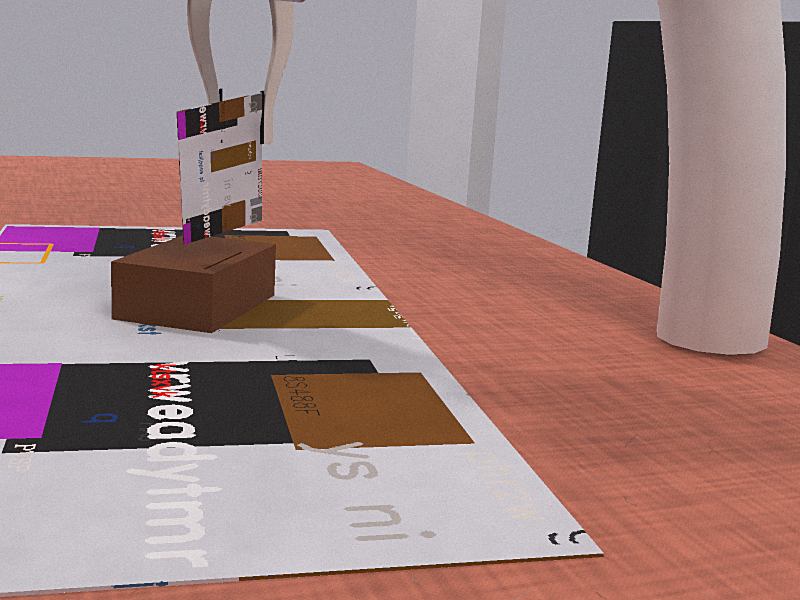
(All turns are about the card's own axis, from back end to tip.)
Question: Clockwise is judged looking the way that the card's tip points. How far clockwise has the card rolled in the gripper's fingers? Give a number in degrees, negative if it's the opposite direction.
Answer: -17.8
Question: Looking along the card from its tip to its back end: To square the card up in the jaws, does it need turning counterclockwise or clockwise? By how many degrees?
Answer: counterclockwise, 17.8 degrees
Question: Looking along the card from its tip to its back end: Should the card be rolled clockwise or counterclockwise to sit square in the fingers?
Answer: counterclockwise
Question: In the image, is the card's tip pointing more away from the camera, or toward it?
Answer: away
